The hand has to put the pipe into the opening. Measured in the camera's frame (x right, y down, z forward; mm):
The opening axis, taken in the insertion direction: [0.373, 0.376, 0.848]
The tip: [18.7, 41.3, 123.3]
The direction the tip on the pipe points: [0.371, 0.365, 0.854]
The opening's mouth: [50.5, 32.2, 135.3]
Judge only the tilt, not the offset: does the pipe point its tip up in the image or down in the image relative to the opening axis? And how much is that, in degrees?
up, 1°

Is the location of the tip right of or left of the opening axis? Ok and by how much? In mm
left, 27 mm

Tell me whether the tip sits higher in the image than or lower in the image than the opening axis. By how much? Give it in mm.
lower, 13 mm
